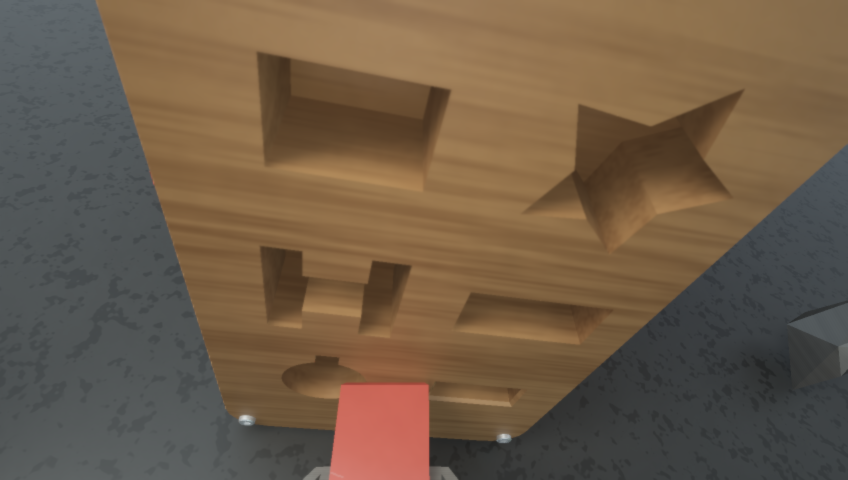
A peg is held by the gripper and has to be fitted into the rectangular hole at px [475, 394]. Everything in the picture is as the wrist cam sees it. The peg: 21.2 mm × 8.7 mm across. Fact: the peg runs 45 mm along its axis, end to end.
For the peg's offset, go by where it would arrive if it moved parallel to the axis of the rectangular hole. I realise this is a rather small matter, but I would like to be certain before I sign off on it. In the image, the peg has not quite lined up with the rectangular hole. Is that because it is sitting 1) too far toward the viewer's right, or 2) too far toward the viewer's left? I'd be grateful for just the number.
2

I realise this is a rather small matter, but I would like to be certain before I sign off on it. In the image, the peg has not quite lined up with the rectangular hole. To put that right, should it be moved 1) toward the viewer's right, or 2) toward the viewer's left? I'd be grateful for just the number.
1

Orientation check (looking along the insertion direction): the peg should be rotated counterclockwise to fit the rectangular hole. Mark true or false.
False

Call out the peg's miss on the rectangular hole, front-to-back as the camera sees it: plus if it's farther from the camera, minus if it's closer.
-5.2 mm
